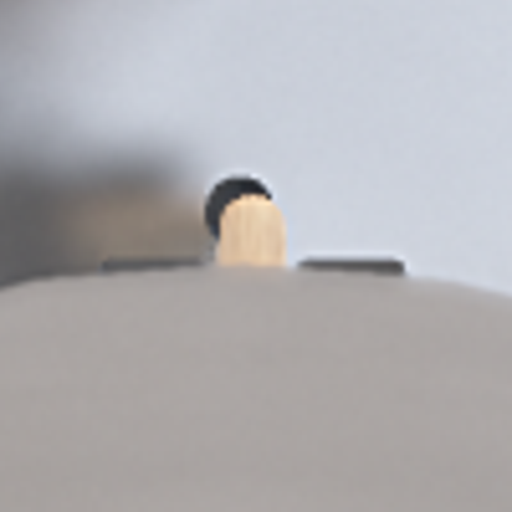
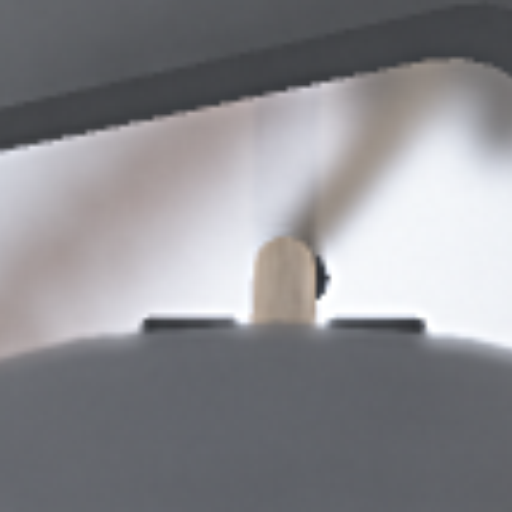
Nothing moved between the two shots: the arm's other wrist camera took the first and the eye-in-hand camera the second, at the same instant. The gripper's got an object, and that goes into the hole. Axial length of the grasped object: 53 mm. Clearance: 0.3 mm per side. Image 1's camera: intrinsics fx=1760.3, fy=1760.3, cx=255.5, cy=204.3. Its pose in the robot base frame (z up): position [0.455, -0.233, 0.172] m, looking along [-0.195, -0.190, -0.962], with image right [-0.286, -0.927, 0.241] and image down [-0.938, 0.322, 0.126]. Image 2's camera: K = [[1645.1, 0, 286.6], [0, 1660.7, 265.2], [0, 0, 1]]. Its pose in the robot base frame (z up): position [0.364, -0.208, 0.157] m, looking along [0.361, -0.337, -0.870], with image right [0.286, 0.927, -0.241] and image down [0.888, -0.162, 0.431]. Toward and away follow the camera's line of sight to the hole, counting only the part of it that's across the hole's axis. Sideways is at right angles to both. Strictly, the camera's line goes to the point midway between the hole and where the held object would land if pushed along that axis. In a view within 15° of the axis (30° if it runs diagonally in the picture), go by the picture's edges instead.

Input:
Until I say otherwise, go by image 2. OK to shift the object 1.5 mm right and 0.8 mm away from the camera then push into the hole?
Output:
No. Swing the object's back end 8° left and 15° away from the camera, pivoting on its leading end. Then make that move, and slide it straight in.
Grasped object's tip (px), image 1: (252, 227)
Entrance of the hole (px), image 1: (239, 211)
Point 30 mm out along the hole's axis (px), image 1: (331, 262)
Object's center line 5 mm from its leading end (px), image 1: (252, 244)
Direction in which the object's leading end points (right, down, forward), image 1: [0.00, -0.29, 0.96]
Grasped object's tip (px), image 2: (284, 266)
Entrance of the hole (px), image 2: (296, 276)
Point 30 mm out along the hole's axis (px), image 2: (210, 437)
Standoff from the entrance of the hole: 1.0 mm
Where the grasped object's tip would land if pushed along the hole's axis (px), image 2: (286, 262)
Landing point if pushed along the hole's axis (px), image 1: (250, 225)
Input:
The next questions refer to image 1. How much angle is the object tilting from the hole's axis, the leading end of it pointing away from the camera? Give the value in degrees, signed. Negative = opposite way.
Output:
+7
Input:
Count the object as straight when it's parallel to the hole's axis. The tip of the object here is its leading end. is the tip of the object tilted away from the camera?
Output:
yes
